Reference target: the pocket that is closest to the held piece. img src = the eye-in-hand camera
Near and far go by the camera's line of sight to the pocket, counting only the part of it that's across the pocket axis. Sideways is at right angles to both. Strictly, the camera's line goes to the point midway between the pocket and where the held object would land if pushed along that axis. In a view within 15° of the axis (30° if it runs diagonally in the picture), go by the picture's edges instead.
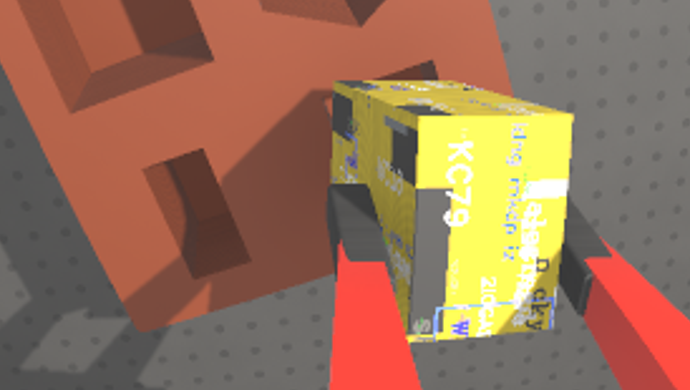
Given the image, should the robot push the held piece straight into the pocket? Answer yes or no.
No. Swing the held piece's rear end 12° left and 9° farther from the camera, pivoting on its tip. Roll it 21° counterclockwise, as seen from its rear end. Move the held piece 0.4 cm right and 0.4 cm farther from the camera. Then guide it straight in.
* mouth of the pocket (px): [399, 148]
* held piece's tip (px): [389, 161]
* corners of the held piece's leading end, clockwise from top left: [332, 80], [448, 80], [440, 237], [329, 243]
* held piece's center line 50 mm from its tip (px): [454, 205]
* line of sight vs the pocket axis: 26°
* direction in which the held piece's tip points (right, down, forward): [-0.12, -0.17, 0.98]
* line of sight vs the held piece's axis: 21°
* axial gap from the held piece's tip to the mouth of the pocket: 1.3 cm
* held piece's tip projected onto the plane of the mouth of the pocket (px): [381, 143]
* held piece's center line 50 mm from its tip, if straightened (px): [426, 252]
